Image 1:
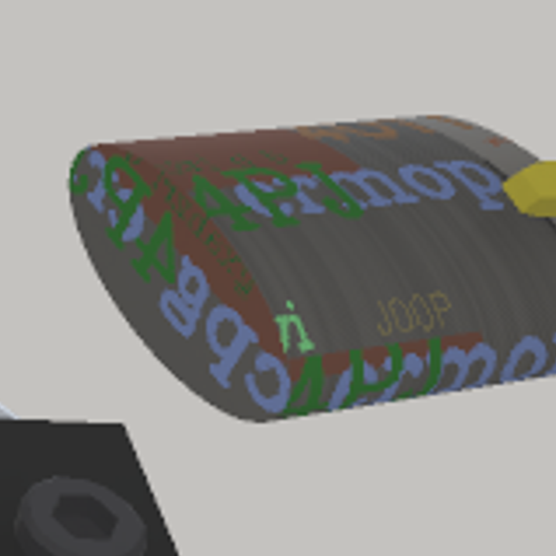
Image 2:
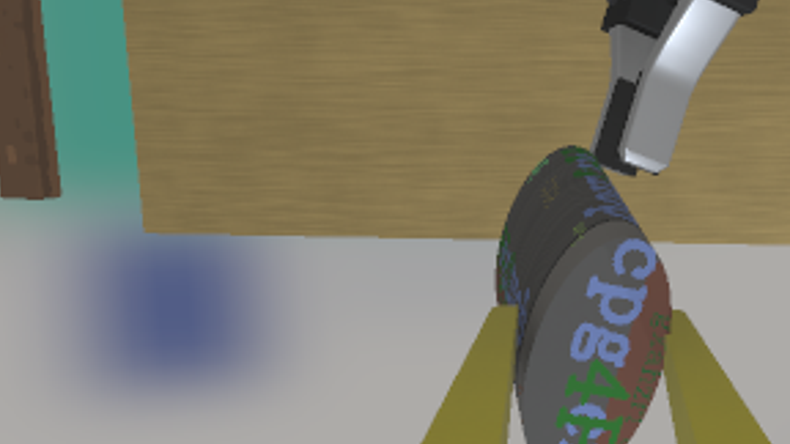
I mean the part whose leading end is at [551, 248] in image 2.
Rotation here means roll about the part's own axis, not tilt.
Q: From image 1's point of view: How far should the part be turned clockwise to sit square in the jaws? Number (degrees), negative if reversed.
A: 14
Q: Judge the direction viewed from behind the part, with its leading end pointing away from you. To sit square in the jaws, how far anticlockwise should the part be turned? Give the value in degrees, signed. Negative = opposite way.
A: 14
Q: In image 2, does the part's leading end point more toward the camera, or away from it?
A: away
